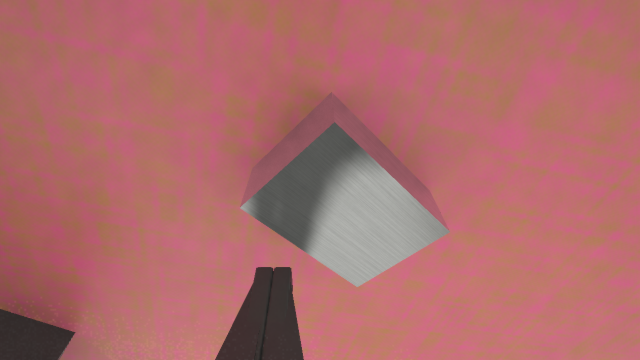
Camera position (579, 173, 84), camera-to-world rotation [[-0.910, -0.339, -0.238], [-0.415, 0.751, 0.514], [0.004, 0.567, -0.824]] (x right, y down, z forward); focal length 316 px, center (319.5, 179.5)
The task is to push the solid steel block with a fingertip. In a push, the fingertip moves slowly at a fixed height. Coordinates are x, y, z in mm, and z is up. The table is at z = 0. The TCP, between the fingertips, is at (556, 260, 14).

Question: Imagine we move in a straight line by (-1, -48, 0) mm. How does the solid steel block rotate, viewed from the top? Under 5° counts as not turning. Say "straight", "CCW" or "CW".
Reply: CW

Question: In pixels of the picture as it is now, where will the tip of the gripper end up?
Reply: (339, 169)
